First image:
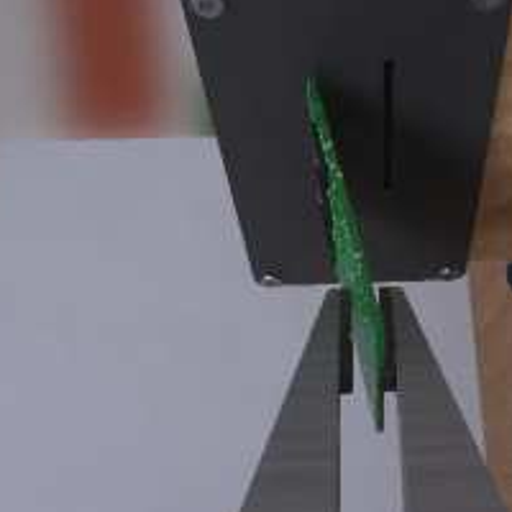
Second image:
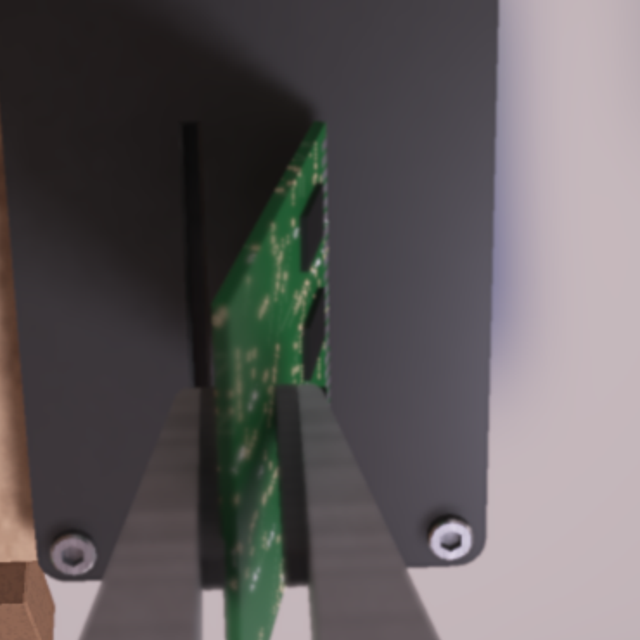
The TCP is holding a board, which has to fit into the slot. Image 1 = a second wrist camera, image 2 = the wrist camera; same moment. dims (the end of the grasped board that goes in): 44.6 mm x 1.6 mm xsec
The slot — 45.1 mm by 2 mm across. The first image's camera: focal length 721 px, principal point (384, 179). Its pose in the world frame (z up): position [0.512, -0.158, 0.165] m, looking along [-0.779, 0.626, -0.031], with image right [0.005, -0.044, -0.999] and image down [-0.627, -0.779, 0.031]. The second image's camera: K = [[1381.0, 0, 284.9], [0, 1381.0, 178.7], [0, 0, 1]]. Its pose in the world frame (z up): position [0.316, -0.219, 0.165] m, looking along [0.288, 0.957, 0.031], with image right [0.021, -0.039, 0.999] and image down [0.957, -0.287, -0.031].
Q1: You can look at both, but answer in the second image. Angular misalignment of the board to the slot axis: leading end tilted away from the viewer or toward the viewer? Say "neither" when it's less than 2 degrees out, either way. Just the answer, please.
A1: neither

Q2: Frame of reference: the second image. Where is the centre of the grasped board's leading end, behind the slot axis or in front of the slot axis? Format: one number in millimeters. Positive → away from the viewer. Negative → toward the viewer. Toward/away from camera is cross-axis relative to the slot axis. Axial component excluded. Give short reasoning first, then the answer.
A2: The second image: leading end at (322, 280), slot at (196, 285)
The first image: leading end at (316, 143), slot at (388, 133)
Let g be the gap along the axis, d the offset away from the second image's camera, and s the offset to the right in the second image
s ≈ 17.2 mm
In the second image it looks -1.6 mm out along the axis: 0.36 g + 0.93 d - 0.12 s = -1.6
In the first image it looks 1.2 mm out along the axis: 0.74 g - 0.67 d - 0.02 s = 1.2
Solving: g = 1.9 mm, d = -0.2 mm
Answer: -0.2

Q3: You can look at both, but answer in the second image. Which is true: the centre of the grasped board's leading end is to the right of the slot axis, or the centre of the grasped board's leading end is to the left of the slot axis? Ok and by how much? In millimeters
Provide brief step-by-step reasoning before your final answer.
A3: Leading end at (322, 280), slot at (196, 285)
Gap along the axis ≈ 1.8 mm
Pushed straight in, it lands at (321, 275)
Its miss has a component of 125.7 px to the right
Scale that way ≈ 7.32 px/mm
Offset = 125.7 / 7.32 = 17.2 mm
Answer: 17.2 mm right
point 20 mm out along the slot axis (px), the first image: (392, 200)
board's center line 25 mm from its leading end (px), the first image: (338, 226)
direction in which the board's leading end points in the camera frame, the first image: [-0.25, -0.75, 0.62]
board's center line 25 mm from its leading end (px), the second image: (293, 358)
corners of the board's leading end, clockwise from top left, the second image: (314, 123), (326, 123), (330, 426), (319, 426)
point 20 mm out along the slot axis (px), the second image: (192, 343)
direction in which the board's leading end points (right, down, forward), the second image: [0.16, -0.30, 0.94]
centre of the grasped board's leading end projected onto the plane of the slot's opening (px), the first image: (316, 137)
